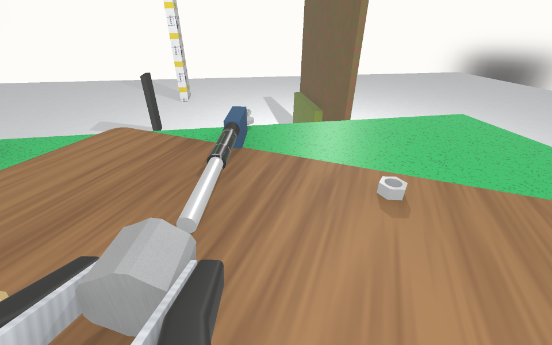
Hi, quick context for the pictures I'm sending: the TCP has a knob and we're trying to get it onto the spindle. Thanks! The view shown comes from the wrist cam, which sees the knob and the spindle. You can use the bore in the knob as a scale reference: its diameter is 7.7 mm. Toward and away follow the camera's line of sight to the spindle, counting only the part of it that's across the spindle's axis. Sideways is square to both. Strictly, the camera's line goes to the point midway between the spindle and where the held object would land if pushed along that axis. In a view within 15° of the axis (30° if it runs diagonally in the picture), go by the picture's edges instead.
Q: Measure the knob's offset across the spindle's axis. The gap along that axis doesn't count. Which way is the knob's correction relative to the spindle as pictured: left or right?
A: Right
